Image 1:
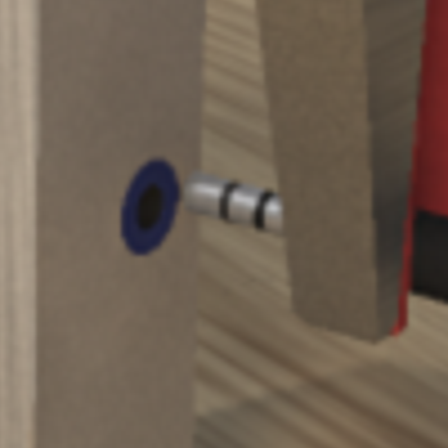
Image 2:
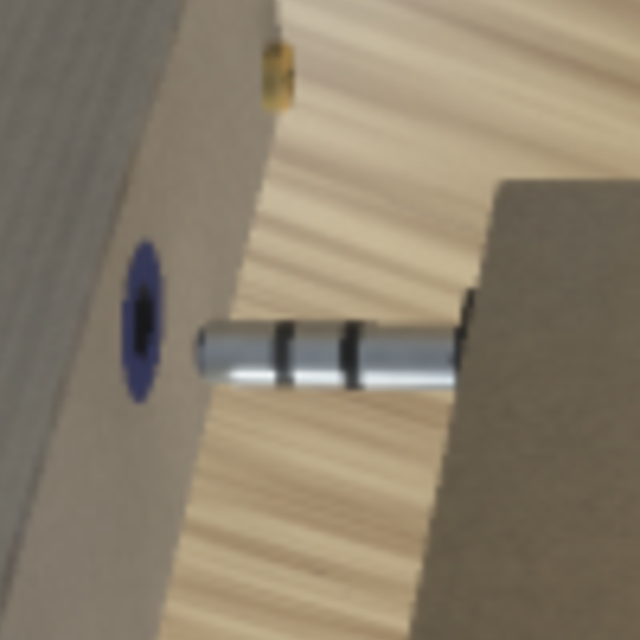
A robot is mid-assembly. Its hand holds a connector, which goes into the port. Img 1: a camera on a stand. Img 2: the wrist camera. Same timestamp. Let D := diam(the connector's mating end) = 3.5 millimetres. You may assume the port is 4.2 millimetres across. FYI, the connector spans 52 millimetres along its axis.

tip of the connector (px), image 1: (188, 190)
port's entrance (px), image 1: (149, 207)
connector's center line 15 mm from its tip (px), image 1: (339, 230)
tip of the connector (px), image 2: (200, 351)
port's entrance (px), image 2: (142, 321)
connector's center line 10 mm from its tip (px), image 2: (389, 355)
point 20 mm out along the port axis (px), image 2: (514, 340)
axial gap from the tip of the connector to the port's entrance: 4 mm
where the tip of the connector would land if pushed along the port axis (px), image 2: (132, 346)
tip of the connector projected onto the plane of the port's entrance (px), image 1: (153, 181)

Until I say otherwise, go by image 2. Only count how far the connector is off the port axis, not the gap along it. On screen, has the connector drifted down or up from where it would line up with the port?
Down

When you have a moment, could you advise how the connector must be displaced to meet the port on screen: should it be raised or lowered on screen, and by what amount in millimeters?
Raised, 1 mm

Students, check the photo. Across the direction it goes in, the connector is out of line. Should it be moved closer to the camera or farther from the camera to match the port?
Farther

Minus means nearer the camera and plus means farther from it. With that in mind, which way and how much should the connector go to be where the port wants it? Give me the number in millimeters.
+2 mm
